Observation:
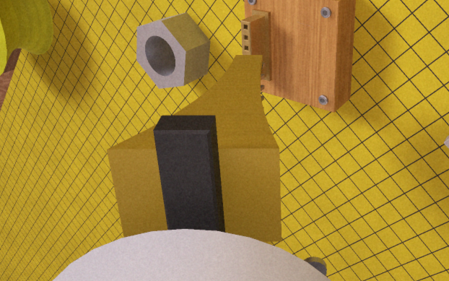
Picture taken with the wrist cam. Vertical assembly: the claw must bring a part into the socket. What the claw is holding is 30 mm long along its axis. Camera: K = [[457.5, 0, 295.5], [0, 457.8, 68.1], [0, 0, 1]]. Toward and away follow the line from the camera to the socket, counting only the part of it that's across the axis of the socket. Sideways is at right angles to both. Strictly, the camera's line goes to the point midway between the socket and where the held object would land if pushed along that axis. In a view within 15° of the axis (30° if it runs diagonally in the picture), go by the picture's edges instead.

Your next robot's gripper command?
Swing the part's back end 16.0 degrees away from the camera, pivoting on its leading end. Move the part 18.8 mm up in the image and 5.2 mm away from the camera. Then push it straight in.
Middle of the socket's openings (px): (246, 53)
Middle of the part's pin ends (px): (262, 92)
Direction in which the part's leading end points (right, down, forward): [0.29, -0.25, 0.92]

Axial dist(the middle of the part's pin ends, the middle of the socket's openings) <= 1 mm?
No
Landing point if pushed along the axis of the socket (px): (274, 84)
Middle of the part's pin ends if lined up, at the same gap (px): (234, 59)
